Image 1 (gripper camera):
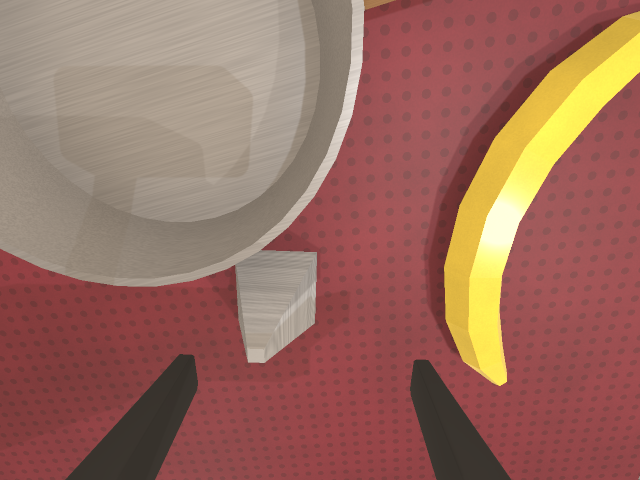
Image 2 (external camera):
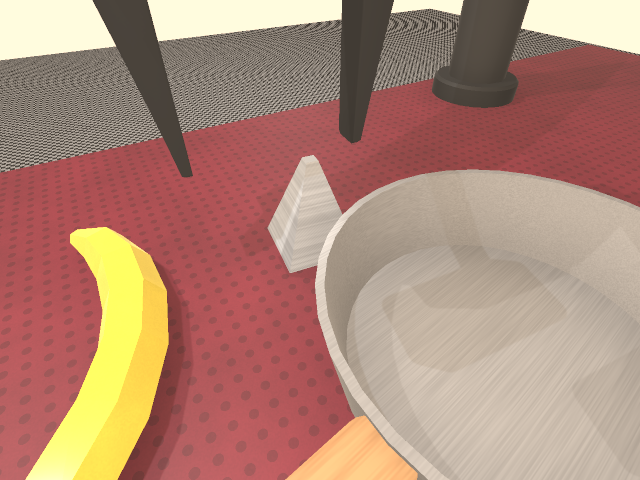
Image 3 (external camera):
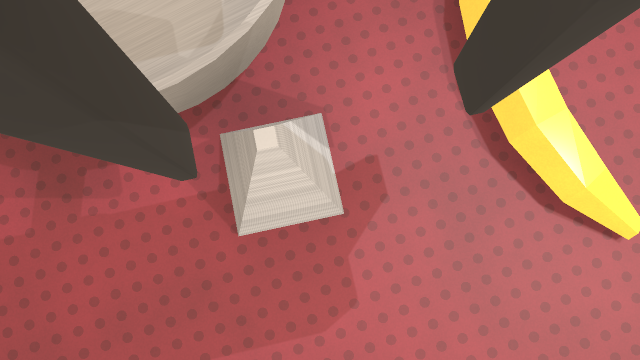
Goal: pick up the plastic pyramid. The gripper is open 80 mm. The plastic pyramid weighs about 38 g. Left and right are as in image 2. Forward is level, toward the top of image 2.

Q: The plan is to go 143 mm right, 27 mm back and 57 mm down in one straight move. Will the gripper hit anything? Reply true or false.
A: true
